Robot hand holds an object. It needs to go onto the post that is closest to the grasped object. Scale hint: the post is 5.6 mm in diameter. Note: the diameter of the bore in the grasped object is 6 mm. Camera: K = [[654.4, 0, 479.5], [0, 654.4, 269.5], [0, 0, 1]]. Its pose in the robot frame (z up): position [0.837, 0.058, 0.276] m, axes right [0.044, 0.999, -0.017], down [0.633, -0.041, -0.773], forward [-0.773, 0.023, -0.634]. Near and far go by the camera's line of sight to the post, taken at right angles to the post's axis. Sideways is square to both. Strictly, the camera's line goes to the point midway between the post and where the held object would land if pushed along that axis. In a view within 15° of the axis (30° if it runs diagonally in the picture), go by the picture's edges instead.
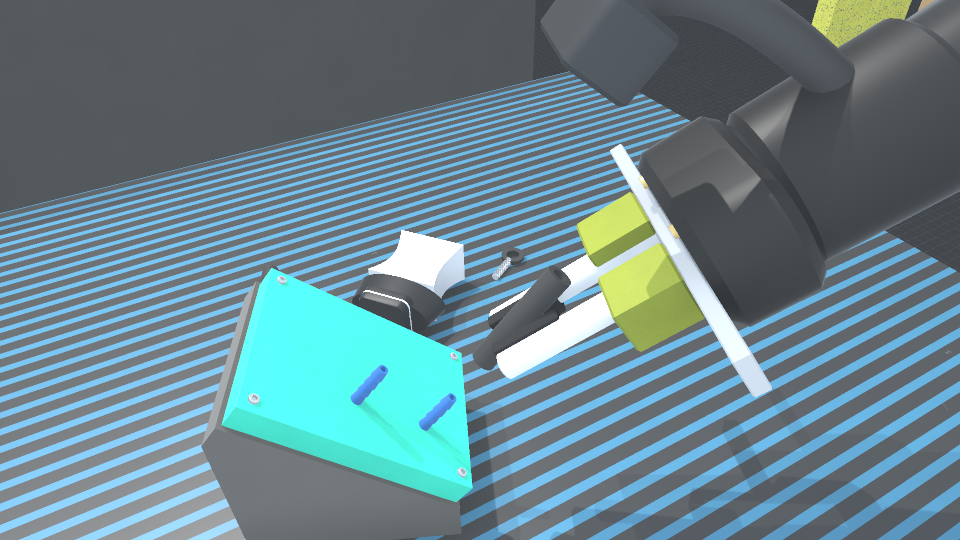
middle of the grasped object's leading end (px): (482, 360)
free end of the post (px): (452, 397)
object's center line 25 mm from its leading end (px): (519, 320)
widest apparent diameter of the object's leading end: 26 px
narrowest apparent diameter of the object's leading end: 13 px
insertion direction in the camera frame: [-0.59, 0.65, 0.47]
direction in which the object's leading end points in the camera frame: [-0.57, 0.69, 0.44]
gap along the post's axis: 20.3 mm
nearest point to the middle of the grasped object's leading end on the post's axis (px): (481, 368)
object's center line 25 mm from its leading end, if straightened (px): (521, 322)
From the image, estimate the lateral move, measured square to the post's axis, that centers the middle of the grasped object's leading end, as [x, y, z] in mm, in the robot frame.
[5.0, -0.6, 0.6]
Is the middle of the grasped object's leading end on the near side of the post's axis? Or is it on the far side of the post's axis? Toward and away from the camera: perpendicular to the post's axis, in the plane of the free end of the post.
far side
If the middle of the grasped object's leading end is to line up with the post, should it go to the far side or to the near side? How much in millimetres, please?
4.6 mm to the near side
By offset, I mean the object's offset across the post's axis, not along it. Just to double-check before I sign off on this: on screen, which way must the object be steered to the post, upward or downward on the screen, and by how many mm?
Downward, 2.1 mm
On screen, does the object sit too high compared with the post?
Yes
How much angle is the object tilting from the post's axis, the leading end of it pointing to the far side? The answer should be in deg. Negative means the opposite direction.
-2
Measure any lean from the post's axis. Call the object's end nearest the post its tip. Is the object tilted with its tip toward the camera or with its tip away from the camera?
It's tilted 2° with its tip toward the camera.
